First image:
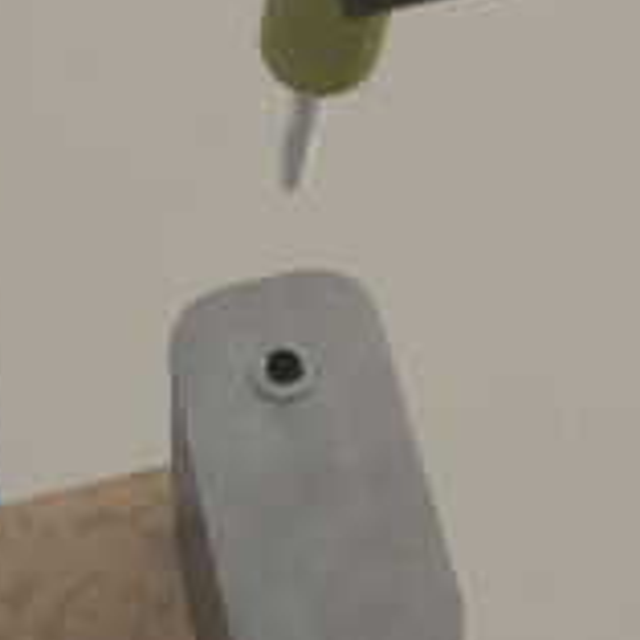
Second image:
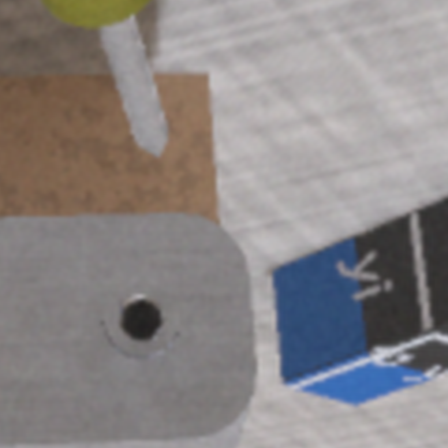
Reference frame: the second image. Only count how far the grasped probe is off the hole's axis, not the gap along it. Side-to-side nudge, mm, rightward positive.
0.8 mm

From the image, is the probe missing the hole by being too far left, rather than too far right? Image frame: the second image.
Yes

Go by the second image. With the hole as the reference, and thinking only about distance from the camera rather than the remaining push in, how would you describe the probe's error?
Further from the camera than the target

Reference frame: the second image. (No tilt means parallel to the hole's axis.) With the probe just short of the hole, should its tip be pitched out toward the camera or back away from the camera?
Out toward the camera

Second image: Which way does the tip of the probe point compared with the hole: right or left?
Right

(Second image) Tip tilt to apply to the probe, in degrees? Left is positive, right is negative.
+10.8°
